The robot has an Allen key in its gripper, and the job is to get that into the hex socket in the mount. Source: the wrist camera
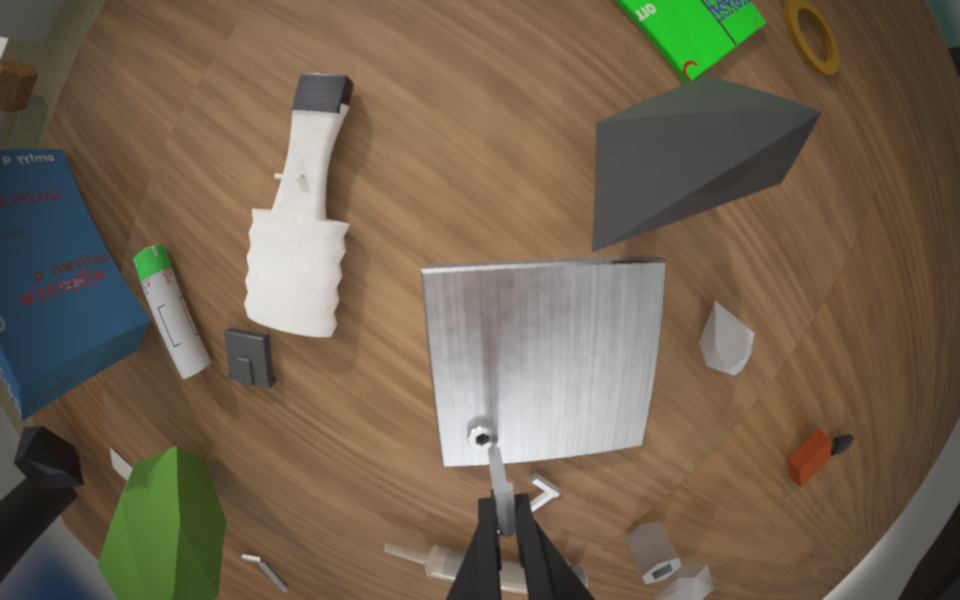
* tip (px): (493, 450)
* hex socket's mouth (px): (483, 440)
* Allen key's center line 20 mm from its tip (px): (500, 488)
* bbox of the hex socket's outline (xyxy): [476, 434, 489, 445]
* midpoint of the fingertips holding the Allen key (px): (503, 502)
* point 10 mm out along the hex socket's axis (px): (484, 459)
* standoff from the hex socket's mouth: 3 mm
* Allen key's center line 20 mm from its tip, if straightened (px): (498, 493)
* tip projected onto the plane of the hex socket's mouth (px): (493, 445)
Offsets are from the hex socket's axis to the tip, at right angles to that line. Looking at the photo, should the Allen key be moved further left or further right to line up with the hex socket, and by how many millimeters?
Further left, 3 mm
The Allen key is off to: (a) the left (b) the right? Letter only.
b
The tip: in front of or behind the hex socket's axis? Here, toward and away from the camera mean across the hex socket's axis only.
behind
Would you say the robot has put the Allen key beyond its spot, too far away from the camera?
Yes
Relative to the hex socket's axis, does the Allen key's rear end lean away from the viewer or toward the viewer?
toward
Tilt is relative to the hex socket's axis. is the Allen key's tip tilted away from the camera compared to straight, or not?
yes
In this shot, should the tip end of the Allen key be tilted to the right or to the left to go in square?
It should be tilted to the right.
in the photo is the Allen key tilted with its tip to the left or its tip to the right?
left
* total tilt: 6°
